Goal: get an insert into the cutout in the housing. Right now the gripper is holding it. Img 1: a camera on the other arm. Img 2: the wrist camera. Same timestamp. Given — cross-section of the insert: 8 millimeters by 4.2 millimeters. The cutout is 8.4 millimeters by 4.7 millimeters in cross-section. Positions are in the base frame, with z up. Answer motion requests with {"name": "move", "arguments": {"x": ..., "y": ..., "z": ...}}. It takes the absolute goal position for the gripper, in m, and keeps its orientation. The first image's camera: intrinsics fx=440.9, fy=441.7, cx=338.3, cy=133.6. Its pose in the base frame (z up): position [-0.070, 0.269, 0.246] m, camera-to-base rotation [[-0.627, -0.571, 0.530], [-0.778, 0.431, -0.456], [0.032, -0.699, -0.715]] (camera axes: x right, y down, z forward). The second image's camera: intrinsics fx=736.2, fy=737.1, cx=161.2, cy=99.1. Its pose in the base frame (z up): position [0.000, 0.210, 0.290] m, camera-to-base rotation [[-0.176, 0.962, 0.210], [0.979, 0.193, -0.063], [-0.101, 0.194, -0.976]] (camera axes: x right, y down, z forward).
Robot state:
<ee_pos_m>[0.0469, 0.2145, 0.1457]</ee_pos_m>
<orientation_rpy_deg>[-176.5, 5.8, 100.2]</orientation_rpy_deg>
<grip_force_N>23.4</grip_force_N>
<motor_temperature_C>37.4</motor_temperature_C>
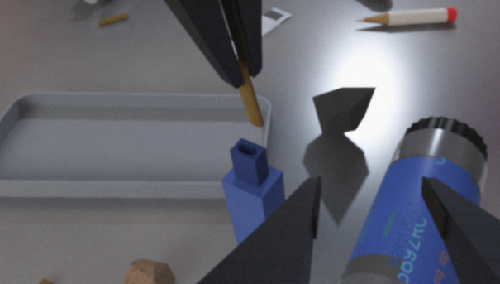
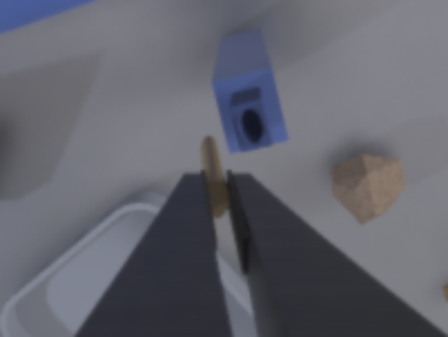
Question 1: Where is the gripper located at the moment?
[0.0469, 0.2145, 0.1457]
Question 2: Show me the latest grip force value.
23.4 N
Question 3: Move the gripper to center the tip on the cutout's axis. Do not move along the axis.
{"name": "move", "arguments": {"x": 0.0398, "y": 0.2233, "z": 0.1457}}
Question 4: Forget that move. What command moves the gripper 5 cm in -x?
{"name": "move", "arguments": {"x": -0.0031, "y": 0.2145, "z": 0.1457}}
